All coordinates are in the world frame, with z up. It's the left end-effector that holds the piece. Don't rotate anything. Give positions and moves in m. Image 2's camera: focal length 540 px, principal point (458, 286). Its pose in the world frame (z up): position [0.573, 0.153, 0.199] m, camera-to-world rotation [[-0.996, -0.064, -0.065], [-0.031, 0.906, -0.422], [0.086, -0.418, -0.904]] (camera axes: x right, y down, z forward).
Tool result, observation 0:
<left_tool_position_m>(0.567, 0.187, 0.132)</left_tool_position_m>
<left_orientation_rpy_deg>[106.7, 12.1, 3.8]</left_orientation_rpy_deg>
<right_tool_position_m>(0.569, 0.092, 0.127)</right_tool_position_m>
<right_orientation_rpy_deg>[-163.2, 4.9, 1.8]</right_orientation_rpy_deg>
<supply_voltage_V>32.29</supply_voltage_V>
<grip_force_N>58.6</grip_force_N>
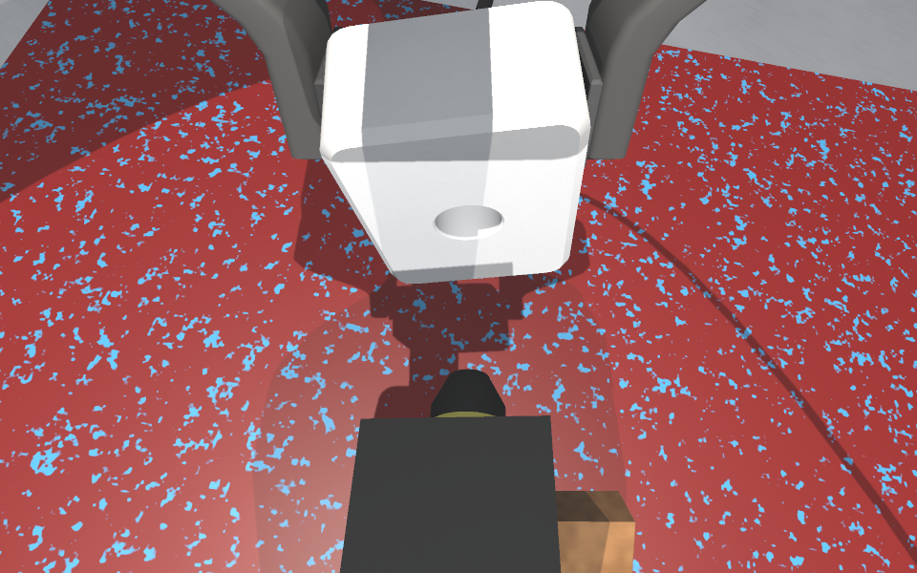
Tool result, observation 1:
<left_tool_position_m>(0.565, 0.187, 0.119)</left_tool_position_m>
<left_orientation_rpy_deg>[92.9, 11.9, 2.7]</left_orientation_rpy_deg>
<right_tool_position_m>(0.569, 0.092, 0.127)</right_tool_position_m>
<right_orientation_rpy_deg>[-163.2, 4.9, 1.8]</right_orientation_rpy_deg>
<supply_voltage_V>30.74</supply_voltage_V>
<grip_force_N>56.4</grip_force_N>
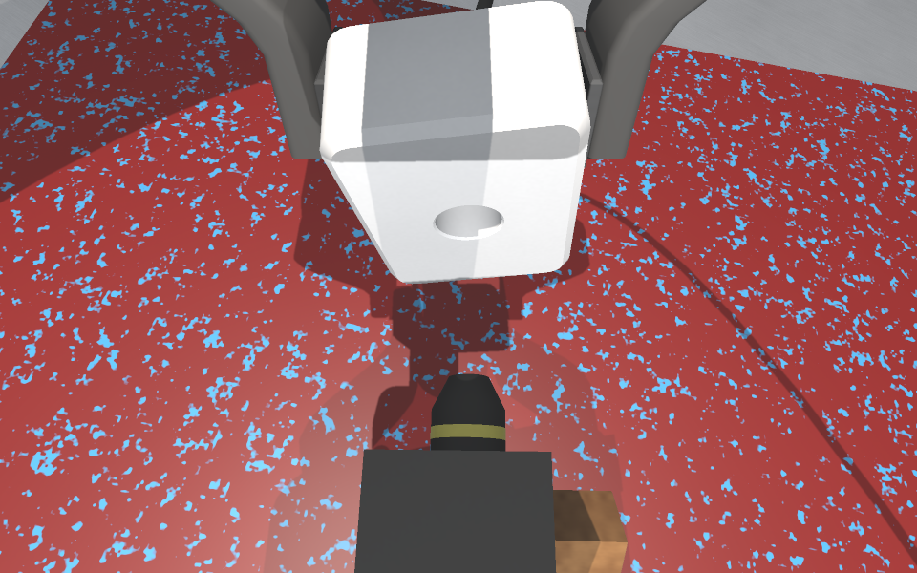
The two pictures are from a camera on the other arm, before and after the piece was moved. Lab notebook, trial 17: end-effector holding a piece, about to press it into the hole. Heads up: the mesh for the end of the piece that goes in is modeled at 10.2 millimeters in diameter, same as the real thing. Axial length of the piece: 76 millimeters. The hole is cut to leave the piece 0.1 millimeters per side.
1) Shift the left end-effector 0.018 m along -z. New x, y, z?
(0.565, 0.187, 0.101)
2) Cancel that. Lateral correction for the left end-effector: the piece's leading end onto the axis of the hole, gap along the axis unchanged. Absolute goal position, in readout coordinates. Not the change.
(0.564, 0.187, 0.120)
